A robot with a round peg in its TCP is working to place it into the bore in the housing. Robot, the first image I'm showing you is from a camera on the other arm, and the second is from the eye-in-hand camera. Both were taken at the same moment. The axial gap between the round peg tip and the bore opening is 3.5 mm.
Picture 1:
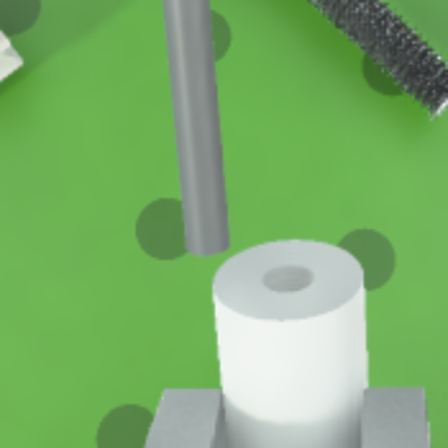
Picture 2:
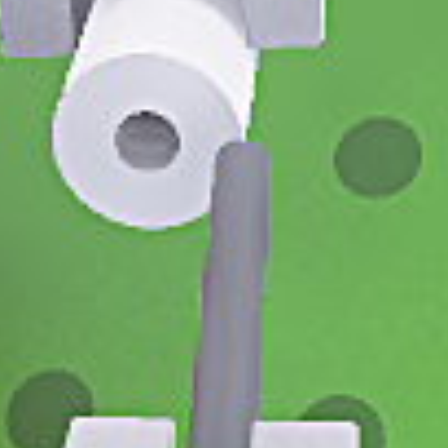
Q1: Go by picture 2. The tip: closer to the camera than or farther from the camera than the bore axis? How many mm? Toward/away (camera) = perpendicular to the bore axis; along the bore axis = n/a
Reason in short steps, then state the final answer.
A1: Picture 2: tip at (243, 163), bore at (147, 141)
Picture 1: tip at (208, 246), bore at (288, 278)
Let g be the gap along the axis, d the offset away from picture 2's camera, and s the offset to the right in picture 2
s ≈ 7.4 mm
In picture 2 it looks -0.2 mm out along the axis: 0.47 g + 0.88 d - 0.04 s = -0.2
In picture 1 it looks 3.6 mm out along the axis: 0.85 g + 0.48 d + 0.2 s = 3.6
Solving: g = 3.5 mm, d = -1.8 mm
Answer: 1.8 mm closer

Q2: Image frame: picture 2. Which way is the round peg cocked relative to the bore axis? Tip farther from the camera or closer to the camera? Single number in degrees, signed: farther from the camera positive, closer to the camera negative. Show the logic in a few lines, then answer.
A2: If it were straight, the round peg would be seen about 28° from end-on
It's seen about 34° from end-on
Its back end leans 34 - 28 = 6° farther from the camera, so its tip points closer to the camera
Answer: -6

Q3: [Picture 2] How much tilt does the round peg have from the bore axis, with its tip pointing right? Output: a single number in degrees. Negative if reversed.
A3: -3
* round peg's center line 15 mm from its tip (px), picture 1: (195, 98)
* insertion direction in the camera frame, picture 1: [0.05, 0.93, 0.36]
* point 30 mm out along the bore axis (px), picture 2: (92, 362)
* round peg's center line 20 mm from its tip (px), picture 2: (229, 337)
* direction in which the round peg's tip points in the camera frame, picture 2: [0.07, -0.41, 0.91]
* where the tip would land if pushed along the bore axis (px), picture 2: (246, 141)
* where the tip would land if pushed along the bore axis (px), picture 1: (211, 277)
